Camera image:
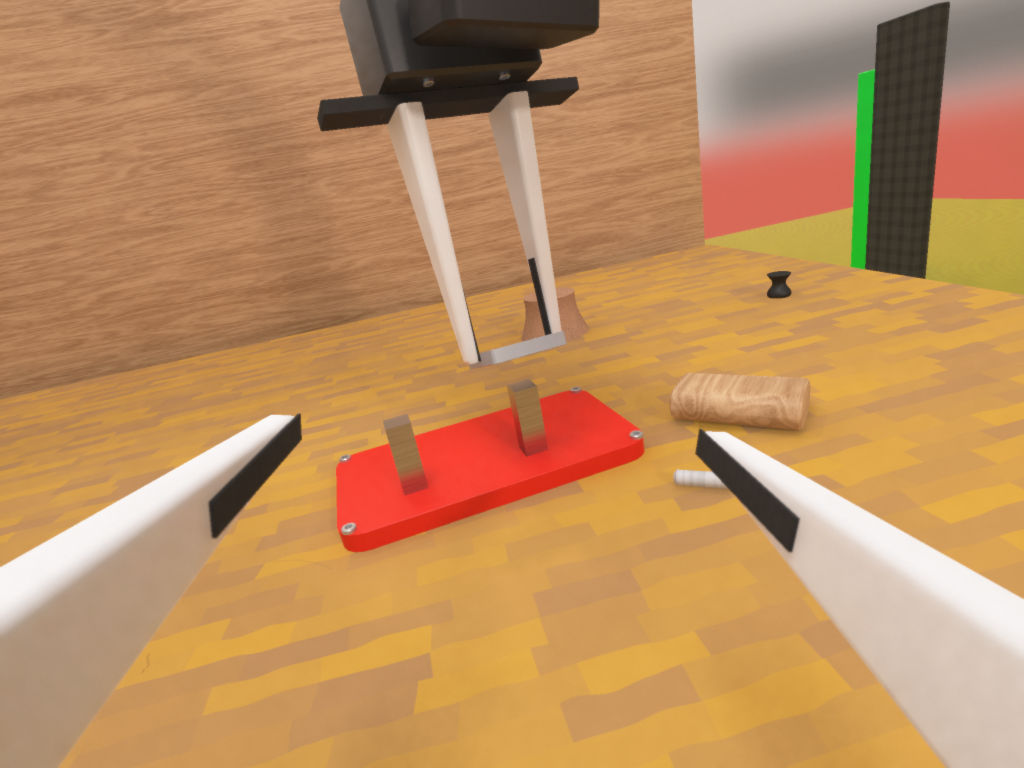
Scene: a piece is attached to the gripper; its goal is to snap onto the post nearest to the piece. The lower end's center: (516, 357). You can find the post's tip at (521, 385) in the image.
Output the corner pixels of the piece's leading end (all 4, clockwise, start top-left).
(468, 369), (535, 351), (568, 343), (494, 364)
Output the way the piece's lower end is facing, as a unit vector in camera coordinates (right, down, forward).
[0.26, 0.96, 0.07]
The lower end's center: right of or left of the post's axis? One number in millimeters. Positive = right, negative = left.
0
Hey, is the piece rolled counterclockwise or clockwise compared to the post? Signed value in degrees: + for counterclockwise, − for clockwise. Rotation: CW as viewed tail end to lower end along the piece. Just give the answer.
9
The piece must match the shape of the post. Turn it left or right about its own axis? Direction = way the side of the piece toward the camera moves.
Left
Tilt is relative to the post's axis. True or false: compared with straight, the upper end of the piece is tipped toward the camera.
False
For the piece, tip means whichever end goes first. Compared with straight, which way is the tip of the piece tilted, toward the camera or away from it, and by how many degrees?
Toward the camera, 17°
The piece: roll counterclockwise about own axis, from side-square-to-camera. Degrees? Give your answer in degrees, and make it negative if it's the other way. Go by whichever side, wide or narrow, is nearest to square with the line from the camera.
23
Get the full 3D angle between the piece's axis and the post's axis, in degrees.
17
